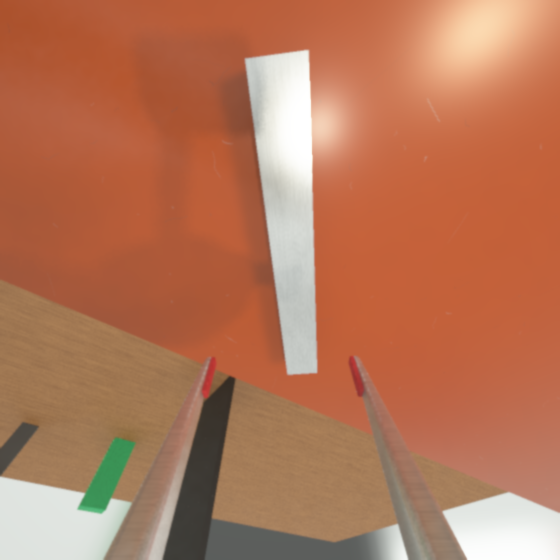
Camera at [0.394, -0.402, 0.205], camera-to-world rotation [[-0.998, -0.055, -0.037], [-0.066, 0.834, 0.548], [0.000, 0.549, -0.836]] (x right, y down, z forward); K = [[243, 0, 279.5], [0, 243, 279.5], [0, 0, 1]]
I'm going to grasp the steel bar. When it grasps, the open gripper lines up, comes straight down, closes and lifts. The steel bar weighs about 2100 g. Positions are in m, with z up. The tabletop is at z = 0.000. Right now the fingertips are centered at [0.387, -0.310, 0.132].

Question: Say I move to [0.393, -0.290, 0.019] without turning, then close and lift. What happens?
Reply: A finger hits the steel bar on the way in.
